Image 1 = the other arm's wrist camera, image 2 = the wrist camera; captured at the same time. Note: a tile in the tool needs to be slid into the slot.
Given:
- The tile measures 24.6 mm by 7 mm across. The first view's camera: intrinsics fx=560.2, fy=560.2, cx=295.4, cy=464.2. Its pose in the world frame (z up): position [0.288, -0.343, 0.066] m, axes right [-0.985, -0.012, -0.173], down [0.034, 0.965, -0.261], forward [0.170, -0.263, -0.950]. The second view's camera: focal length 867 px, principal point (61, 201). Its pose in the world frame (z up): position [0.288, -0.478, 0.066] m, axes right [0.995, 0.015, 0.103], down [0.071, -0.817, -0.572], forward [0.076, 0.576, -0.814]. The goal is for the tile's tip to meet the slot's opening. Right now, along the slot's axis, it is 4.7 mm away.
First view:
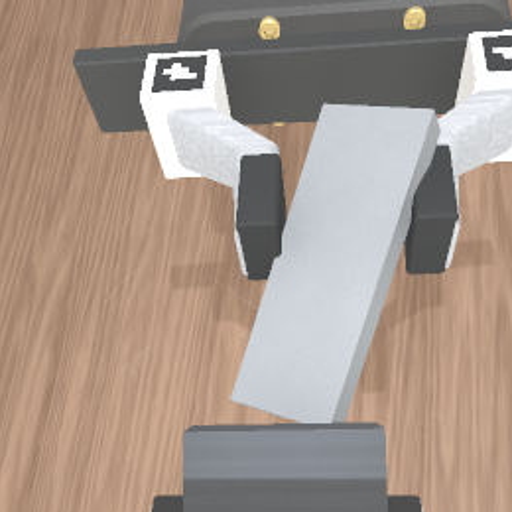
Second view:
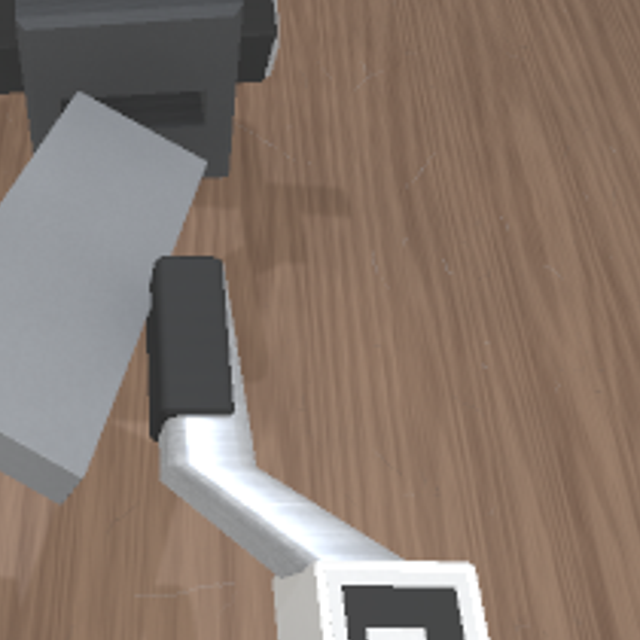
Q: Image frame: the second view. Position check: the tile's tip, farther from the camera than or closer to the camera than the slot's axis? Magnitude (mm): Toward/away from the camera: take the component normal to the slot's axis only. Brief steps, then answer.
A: The second view: tip at (134, 140), slot at (132, 112)
The first view: tip at (284, 418), slot at (284, 437)
Let g be the gap along the axis, d the offset away from the second view's camera, and s the offset to the right in the second view
s ≈ -0.1 mm
In the second view it looks 4.7 mm out along the axis: 0.63 g + 0.77 d = 4.7
In the first view it looks 4.3 mm out along the axis: 0.99 g - 0.14 d + 0.01 s = 4.3
Solving: g = 4.7 mm, d = 2.3 mm
So: farther, 2.3 mm
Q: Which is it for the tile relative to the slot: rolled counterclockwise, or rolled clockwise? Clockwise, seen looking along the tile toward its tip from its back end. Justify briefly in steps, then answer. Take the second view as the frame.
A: Across its tip, its midline runs from (71, 105) to (198, 175)
Matched to the slot, that would run from (66, 131) to (206, 150)
So it's rolled about 25° clockwise
So: clockwise
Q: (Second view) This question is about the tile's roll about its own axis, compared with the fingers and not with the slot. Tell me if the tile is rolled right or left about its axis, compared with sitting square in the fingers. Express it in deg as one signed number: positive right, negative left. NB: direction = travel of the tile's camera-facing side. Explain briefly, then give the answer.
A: Across its tip, its midline runs from (71, 105) to (198, 175)
Square in the fingers, that would run from (65, 127) to (206, 154)
So it's rolled about 22° right
So: +22
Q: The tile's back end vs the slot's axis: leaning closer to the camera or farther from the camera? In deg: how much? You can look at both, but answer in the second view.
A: closer, 11 degrees
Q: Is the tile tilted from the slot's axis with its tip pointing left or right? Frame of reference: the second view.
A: right
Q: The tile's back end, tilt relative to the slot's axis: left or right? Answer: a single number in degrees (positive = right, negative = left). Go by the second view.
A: -18
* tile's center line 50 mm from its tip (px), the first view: (357, 191)
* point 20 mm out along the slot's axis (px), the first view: (282, 345)
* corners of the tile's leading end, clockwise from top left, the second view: (78, 90), (207, 161), (188, 189), (63, 120)
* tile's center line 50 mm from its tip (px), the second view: (27, 341)
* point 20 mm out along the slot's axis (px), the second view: (140, 194)
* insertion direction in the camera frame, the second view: [0.00, -0.71, 0.71]
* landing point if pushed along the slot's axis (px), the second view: (132, 122)
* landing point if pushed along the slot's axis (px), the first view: (284, 439)
